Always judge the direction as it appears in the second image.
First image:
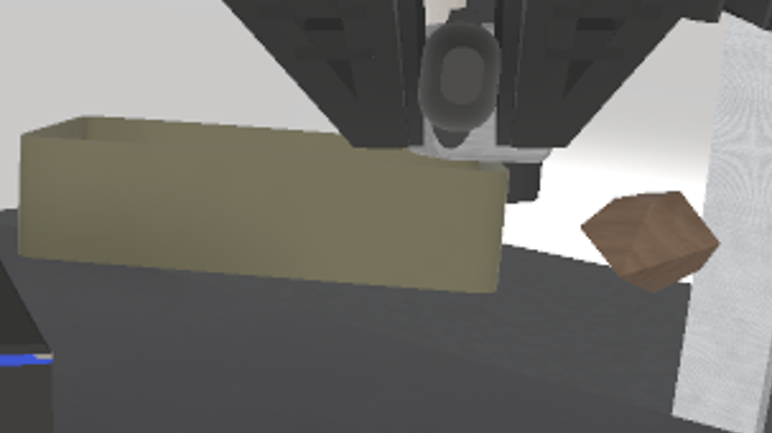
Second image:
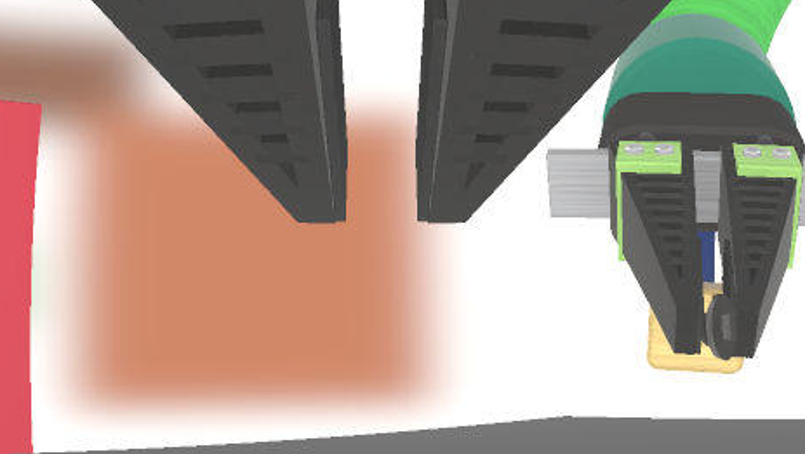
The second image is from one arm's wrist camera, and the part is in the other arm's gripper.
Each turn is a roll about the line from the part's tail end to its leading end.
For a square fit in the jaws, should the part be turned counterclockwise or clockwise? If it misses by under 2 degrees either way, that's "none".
Clockwise

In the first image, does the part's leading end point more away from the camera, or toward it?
Away
